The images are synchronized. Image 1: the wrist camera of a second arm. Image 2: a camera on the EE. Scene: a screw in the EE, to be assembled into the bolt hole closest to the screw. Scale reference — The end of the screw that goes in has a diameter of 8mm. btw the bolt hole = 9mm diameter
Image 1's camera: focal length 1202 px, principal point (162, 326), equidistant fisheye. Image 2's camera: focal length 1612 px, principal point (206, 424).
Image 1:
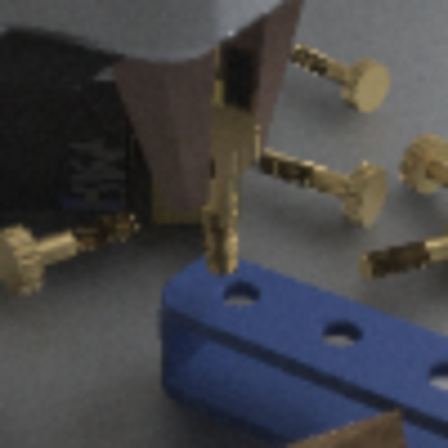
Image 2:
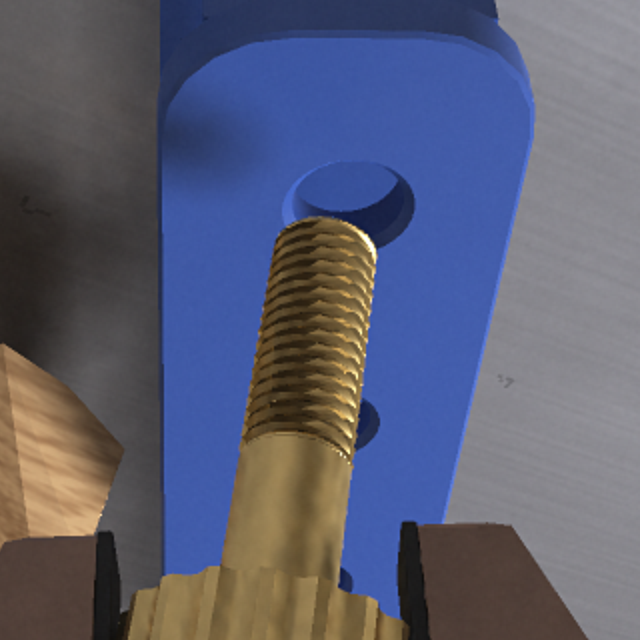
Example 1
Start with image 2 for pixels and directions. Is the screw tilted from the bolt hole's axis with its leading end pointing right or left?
Right
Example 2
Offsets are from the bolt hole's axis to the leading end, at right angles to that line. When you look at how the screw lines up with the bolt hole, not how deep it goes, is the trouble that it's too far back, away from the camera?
No
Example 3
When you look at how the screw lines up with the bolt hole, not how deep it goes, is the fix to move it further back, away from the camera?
Yes
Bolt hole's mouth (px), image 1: (239, 293)
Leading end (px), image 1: (222, 266)
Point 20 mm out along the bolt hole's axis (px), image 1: (241, 223)
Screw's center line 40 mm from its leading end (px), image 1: (216, 130)
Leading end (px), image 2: (325, 249)
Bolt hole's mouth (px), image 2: (348, 209)
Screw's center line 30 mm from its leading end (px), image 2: (276, 593)
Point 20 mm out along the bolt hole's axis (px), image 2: (366, 404)
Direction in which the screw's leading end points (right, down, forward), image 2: [0.15, -0.80, 0.58]
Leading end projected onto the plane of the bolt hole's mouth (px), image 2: (319, 177)
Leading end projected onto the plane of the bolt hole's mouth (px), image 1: (221, 293)
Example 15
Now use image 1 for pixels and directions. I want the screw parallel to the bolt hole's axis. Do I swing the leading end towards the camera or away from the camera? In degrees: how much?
Towards, 9°
